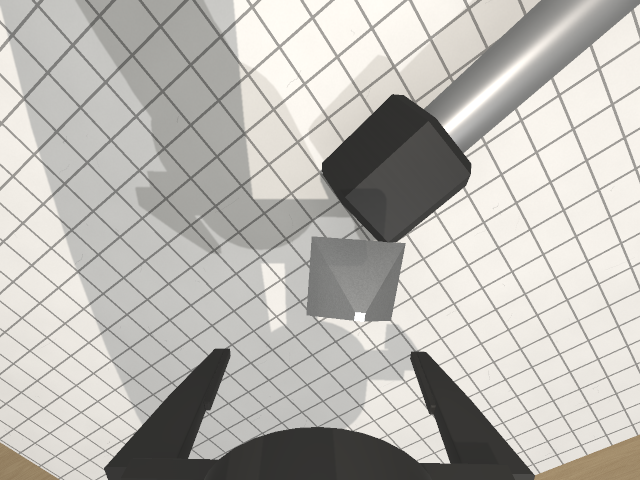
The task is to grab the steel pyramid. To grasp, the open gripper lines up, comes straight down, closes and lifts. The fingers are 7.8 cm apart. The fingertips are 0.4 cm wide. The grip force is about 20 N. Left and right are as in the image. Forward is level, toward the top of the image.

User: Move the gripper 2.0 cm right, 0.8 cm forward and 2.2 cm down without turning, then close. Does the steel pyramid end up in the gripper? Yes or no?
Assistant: No

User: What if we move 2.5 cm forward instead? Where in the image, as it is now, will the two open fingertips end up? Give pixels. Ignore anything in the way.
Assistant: (224, 302) and (416, 305)

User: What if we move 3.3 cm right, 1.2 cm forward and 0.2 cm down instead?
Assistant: (306, 327) and (490, 330)

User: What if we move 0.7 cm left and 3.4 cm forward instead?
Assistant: (203, 284) and (400, 287)

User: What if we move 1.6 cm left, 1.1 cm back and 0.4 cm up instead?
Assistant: (193, 378) and (372, 381)

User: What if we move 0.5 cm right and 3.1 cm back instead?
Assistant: (247, 403) and (413, 406)

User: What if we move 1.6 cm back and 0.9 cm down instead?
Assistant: (239, 365) and (402, 368)
